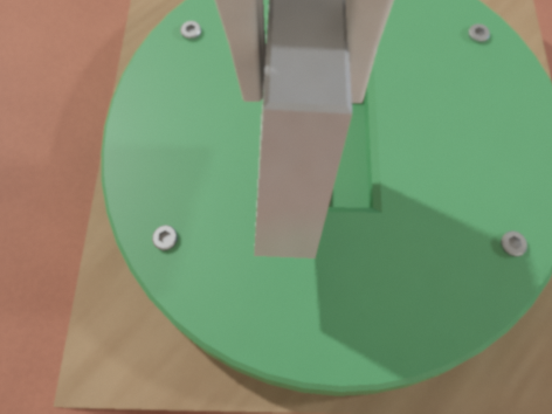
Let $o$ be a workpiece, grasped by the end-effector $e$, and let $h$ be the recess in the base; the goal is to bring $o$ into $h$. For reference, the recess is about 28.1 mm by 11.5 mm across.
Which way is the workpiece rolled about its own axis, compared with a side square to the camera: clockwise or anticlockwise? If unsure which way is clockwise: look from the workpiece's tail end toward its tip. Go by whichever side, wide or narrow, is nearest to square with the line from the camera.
anticlockwise
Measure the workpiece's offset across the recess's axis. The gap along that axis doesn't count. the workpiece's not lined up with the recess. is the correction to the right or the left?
to the right
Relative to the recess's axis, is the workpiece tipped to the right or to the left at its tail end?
right
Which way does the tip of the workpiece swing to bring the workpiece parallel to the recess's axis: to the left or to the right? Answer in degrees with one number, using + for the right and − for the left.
4
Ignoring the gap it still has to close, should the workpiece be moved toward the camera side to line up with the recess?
No
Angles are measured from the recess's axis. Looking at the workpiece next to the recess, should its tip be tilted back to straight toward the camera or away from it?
Its tip should be tilted back away from the camera.
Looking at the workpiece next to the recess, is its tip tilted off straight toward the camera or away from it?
Its tip is tilted off toward the camera.
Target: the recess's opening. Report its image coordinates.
(340, 132)
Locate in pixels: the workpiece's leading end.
(286, 181)
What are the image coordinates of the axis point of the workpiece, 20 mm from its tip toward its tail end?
(295, 110)
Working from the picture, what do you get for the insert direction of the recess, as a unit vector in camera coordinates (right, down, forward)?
[0.01, 0.52, 0.85]
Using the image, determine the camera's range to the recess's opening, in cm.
12.1 cm
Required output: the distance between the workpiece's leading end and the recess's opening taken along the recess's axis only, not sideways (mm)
12.7
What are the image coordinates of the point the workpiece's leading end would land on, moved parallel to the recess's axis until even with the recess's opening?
(287, 207)
